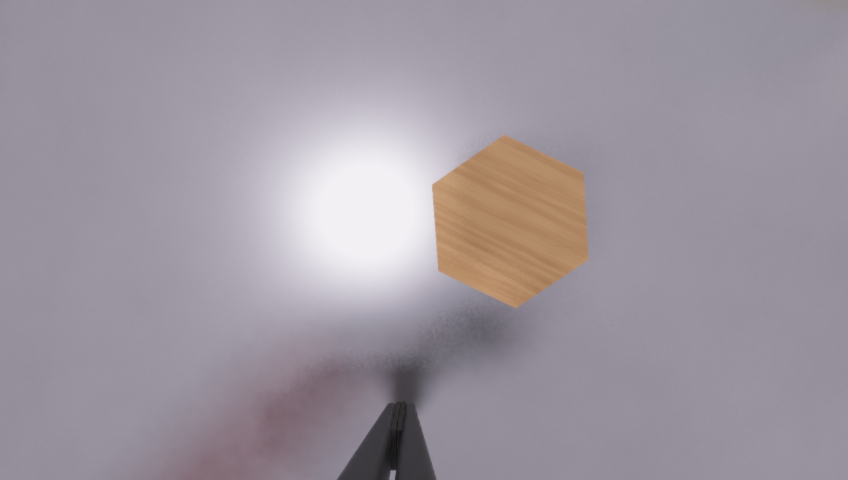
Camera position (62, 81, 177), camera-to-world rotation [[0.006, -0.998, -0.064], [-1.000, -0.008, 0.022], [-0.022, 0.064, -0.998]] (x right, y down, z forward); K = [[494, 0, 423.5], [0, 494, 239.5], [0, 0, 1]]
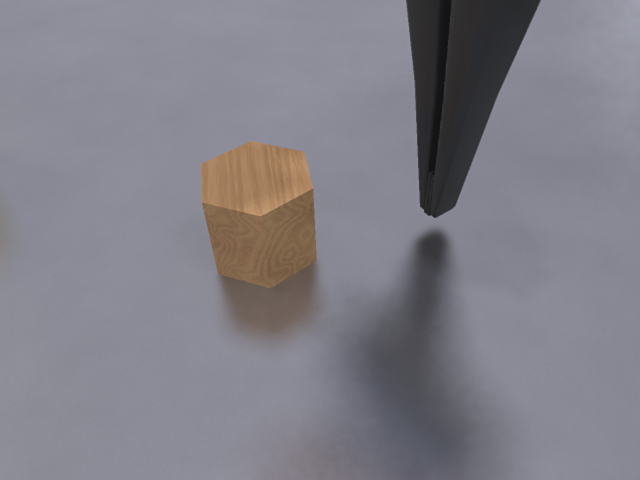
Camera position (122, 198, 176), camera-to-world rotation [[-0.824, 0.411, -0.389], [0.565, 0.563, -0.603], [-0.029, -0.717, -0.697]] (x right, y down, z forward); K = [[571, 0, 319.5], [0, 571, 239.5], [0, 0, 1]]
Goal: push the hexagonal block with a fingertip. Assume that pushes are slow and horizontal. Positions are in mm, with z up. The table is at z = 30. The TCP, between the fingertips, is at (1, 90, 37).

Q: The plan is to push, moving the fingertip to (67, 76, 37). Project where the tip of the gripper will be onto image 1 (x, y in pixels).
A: (451, 189)

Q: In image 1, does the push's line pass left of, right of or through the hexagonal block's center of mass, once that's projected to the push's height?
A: Left of it

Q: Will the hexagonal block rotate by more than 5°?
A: Yes

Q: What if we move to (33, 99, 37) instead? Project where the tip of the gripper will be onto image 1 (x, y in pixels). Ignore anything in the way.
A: (371, 308)
